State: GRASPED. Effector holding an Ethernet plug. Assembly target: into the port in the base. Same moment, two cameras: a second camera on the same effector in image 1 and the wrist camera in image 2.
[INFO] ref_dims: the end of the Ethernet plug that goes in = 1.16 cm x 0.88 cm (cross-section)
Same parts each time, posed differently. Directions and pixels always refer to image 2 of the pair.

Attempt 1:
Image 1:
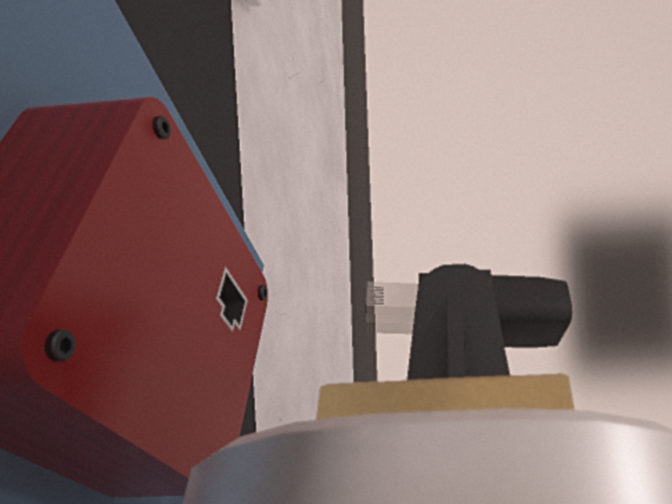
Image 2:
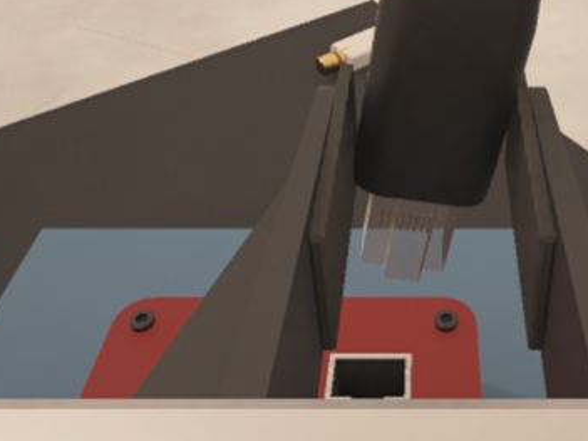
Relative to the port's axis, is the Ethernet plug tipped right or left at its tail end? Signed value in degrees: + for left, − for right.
-10.3
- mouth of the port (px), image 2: (369, 377)
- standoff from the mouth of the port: 30 mm

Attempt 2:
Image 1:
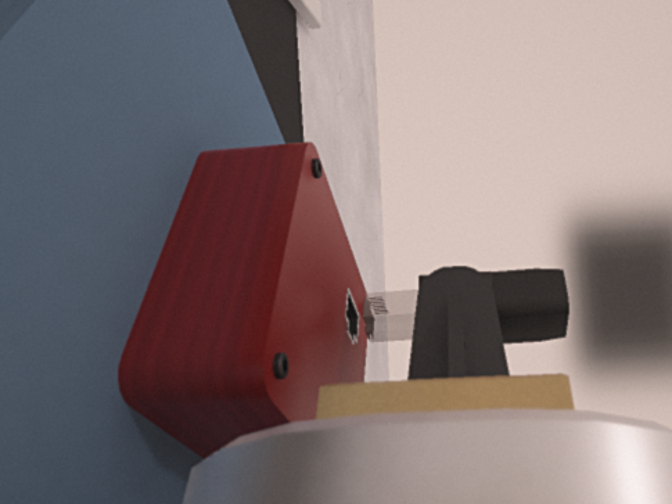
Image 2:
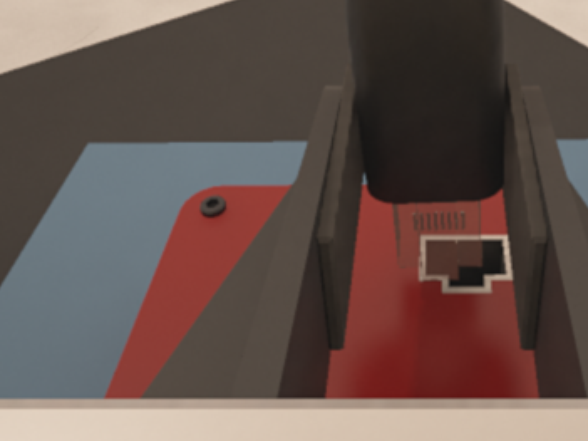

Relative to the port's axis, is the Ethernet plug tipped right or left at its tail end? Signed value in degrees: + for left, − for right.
2.1
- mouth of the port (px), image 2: (465, 257)
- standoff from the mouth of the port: 5 mm

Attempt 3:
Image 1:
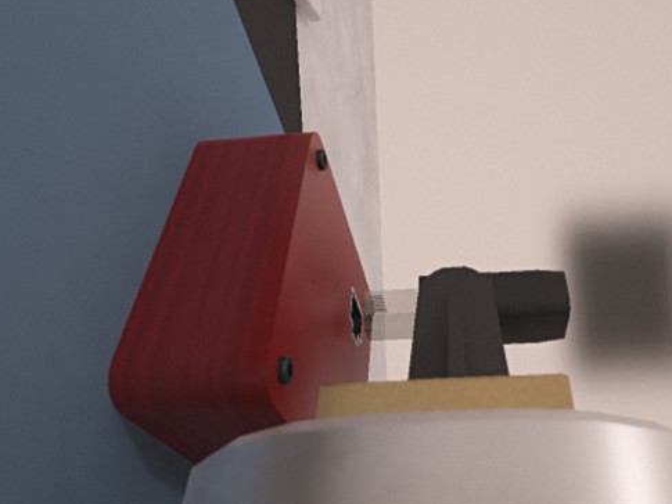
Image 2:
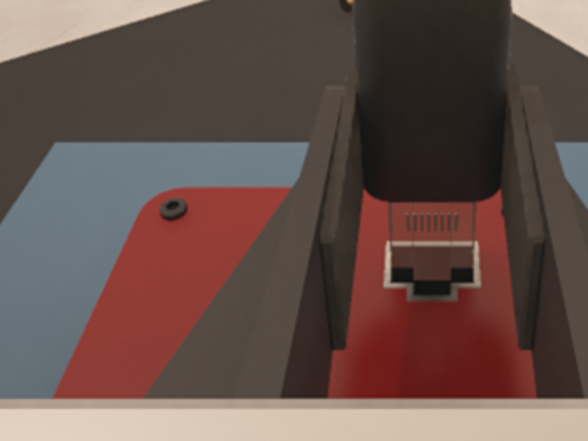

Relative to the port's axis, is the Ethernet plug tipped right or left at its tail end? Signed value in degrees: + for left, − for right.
0.0
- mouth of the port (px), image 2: (432, 263)
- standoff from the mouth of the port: 3 mm

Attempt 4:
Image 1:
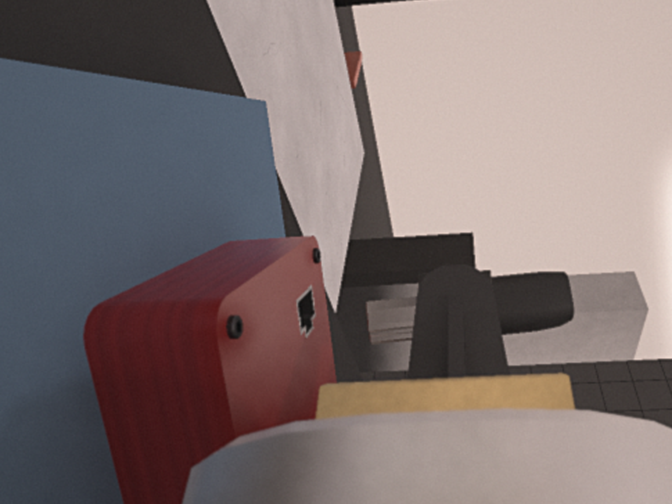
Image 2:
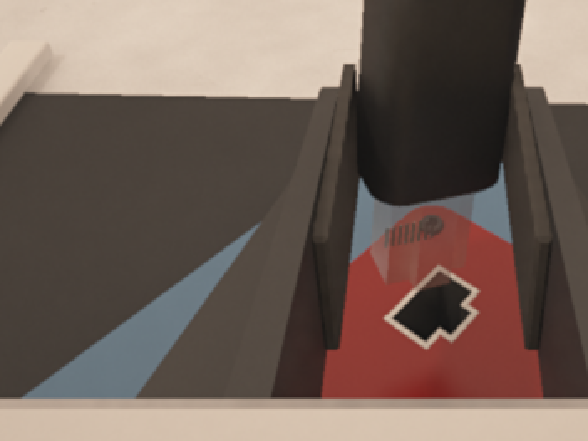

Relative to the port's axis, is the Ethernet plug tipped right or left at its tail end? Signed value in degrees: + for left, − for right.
-5.2
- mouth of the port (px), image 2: (432, 304)
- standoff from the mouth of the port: 16 mm

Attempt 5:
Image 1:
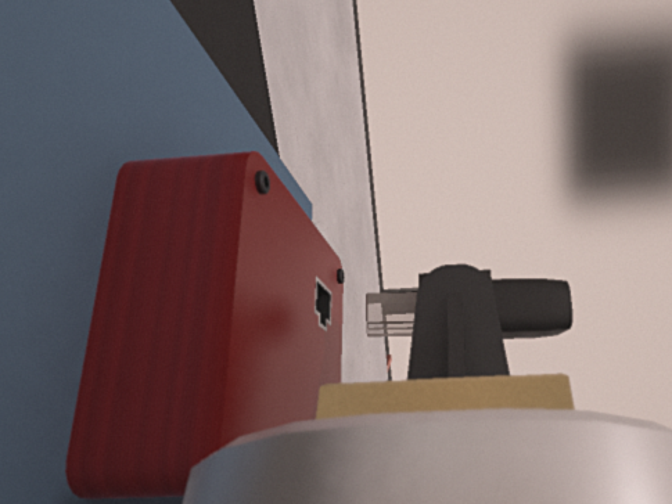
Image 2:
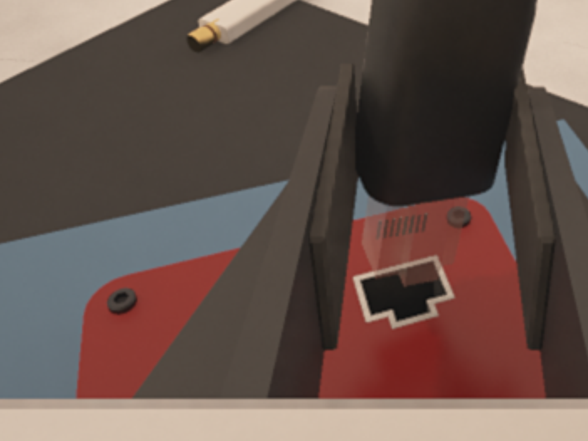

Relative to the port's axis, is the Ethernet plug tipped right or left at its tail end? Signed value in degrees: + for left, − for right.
-9.3
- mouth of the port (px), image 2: (403, 287)
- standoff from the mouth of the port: 11 mm

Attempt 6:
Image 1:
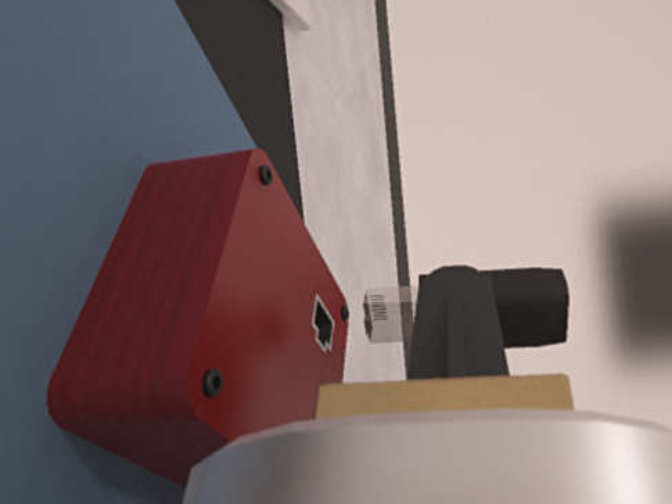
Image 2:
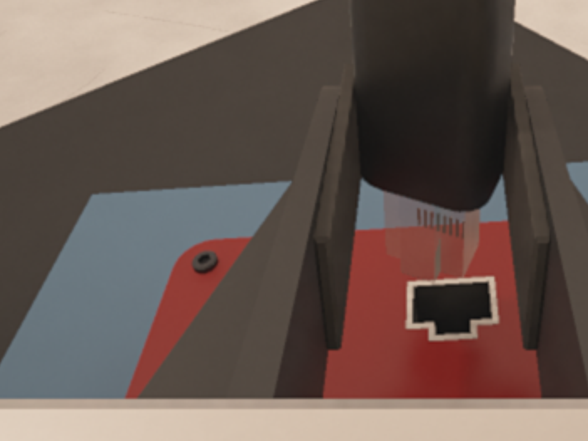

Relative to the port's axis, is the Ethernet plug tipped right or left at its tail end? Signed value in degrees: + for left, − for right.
-4.5
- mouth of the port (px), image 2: (451, 302)
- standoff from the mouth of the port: 12 mm
